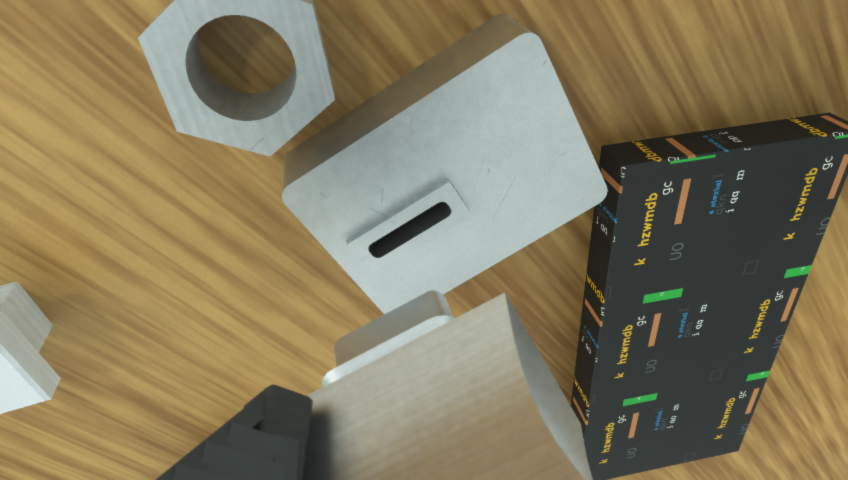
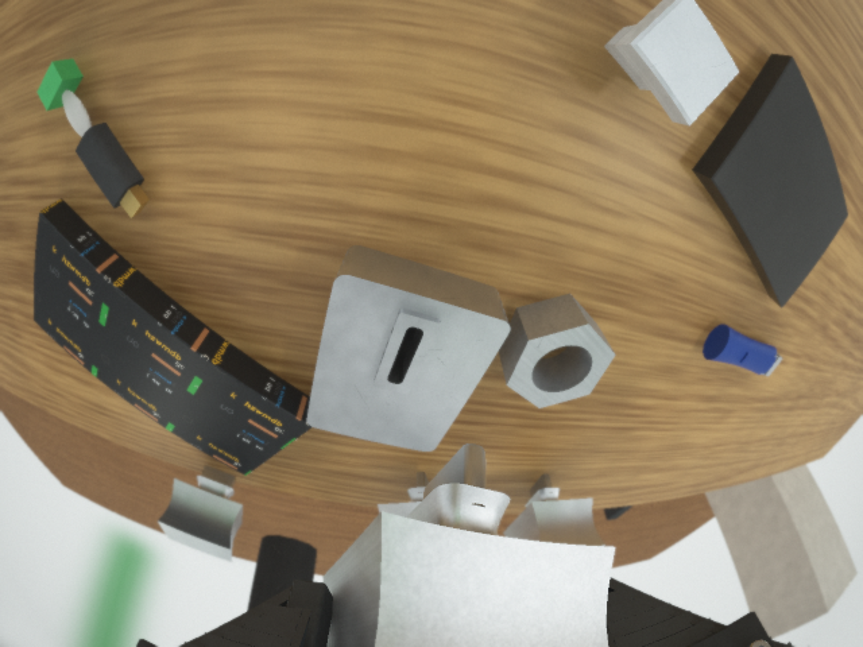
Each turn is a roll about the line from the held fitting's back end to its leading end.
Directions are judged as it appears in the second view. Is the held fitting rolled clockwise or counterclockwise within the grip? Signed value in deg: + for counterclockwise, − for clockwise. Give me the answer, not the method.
-25.1
